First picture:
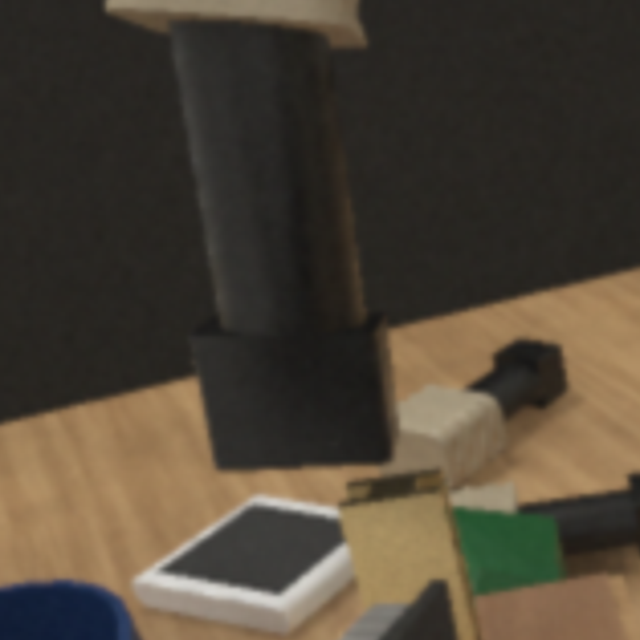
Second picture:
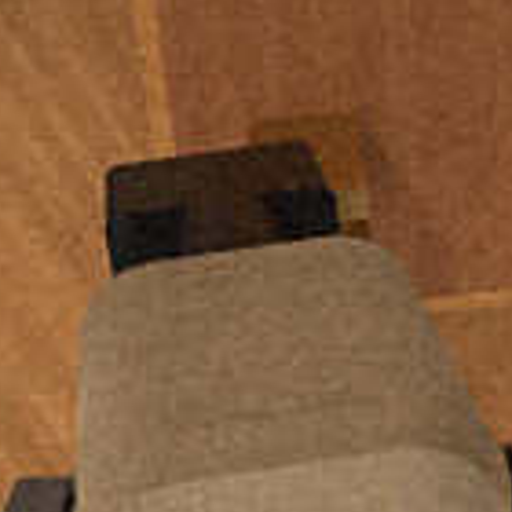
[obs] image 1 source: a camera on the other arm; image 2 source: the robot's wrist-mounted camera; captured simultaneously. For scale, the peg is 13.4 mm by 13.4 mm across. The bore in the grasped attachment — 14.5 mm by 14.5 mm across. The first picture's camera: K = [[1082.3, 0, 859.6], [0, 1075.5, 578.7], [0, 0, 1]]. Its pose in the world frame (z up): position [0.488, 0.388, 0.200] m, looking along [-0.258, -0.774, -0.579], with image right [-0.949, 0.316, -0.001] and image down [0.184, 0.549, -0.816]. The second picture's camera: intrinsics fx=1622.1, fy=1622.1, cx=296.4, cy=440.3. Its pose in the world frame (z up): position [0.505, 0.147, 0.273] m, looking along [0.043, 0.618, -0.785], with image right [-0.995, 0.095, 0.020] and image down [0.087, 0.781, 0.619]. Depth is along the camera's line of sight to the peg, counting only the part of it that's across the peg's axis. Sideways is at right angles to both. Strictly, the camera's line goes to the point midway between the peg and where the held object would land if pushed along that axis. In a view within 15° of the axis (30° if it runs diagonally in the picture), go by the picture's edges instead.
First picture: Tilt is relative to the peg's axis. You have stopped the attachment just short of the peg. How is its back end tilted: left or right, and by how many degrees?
Right, 6°
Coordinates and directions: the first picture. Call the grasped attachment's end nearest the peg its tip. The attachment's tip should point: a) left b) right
b
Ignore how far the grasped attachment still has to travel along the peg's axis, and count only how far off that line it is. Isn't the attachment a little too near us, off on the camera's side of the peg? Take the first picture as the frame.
No
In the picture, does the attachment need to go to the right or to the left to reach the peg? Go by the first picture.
It needs to go to the right.
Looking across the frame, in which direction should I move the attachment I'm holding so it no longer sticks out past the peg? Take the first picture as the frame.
To the right.
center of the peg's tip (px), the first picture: (392, 486)
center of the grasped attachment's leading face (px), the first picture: (314, 449)
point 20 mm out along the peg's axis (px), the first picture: (357, 347)
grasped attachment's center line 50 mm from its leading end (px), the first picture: (255, 59)
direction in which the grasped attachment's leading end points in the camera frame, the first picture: [-0.04, 0.93, 0.36]
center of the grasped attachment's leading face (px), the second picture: (221, 251)
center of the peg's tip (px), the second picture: (311, 251)
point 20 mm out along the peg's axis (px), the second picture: (312, 318)
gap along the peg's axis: 6.3 mm
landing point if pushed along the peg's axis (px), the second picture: (224, 232)
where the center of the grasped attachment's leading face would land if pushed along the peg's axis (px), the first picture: (326, 491)
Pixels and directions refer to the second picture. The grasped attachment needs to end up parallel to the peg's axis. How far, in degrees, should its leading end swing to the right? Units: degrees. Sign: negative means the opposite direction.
6
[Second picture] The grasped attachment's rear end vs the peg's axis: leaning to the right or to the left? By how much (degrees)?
right, 6 degrees
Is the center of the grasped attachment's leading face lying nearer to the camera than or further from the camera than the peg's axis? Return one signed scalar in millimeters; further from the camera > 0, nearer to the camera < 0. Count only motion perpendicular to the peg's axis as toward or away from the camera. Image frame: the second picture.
-1.6
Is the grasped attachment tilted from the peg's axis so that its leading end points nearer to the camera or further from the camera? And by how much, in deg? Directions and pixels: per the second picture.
further, 1 degree
